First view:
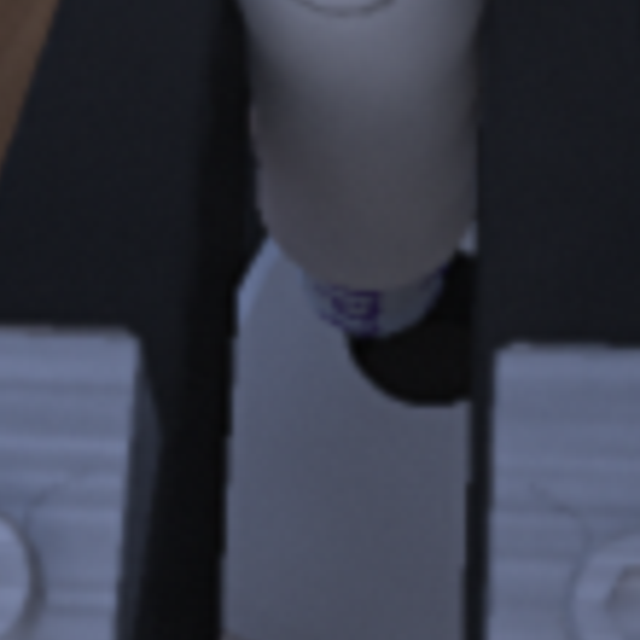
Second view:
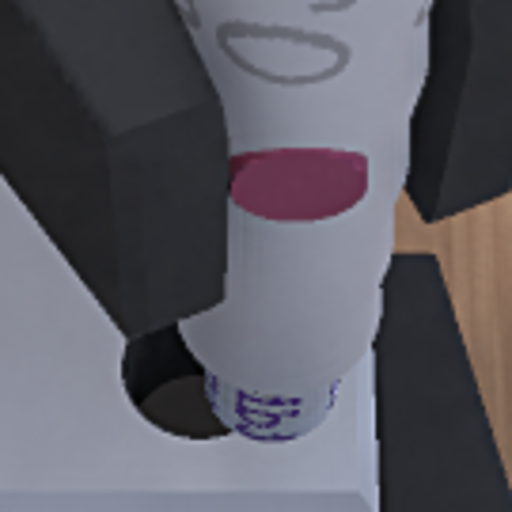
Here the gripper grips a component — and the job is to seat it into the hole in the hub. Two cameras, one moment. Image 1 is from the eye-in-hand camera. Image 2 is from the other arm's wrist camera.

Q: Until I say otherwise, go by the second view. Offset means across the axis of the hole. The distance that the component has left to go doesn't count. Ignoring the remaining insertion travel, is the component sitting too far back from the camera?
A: No.
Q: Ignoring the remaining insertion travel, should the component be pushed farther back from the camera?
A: Yes.
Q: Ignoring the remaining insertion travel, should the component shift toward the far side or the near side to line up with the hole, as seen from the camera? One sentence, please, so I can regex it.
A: It should shift toward the far side.
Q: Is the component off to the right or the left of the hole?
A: It's off to the right.
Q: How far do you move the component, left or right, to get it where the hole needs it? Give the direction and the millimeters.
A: 3.9 mm left
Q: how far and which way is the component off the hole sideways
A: 3.9 mm right
